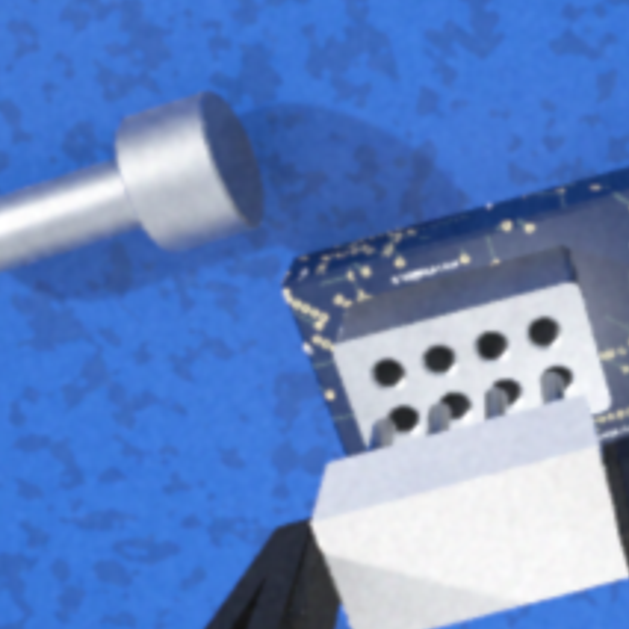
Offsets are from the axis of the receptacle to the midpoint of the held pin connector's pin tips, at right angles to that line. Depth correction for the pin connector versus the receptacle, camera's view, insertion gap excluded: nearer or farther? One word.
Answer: nearer

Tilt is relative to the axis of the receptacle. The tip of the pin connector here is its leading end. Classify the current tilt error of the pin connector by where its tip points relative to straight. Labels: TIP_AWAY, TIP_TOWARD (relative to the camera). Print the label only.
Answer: TIP_AWAY

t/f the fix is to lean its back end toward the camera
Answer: false

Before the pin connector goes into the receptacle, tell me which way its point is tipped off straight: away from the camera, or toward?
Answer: Away
